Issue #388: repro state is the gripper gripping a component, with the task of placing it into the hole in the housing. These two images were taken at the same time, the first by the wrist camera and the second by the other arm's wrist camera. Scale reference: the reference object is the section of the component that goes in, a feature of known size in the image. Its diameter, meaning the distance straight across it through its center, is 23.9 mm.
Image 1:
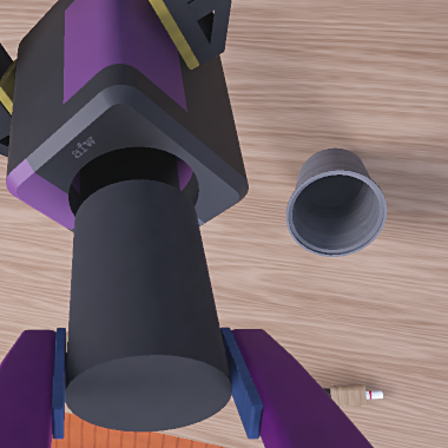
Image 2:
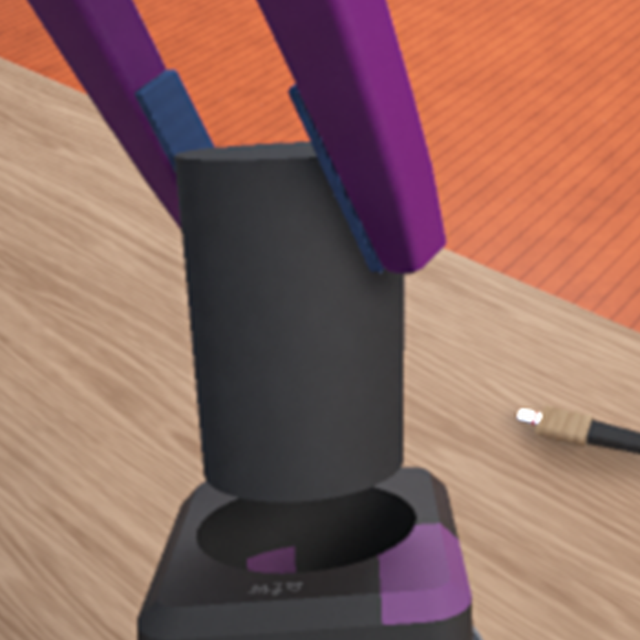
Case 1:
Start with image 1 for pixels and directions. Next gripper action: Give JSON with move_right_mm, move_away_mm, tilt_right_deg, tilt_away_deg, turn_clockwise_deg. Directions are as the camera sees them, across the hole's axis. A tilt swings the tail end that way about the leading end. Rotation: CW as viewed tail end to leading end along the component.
{"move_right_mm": 0.0, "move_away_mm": 0.0, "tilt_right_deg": 0, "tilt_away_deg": 0, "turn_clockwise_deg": 0}
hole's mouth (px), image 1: (133,197)
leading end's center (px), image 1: (135,224)
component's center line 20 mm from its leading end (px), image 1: (141,313)
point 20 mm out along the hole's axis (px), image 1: (139,280)
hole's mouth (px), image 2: (307,523)
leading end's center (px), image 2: (304,462)
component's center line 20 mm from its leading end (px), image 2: (297,287)
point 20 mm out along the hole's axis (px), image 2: (299,348)
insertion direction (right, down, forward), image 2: [0.04, 1.00, 0.05]
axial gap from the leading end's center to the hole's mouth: 7 mm
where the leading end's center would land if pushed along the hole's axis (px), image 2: (307,523)
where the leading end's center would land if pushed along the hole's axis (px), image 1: (133,197)
